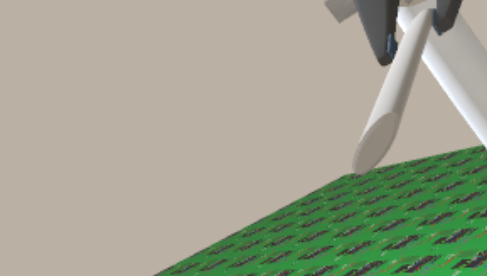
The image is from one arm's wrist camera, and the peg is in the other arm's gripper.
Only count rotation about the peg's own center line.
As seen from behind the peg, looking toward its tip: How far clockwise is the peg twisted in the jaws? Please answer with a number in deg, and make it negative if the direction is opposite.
28
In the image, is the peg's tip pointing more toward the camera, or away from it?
Toward
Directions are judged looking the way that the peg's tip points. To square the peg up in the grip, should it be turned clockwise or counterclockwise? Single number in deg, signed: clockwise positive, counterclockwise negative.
-28
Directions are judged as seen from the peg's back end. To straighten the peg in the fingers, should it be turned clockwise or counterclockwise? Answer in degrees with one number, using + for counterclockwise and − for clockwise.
28
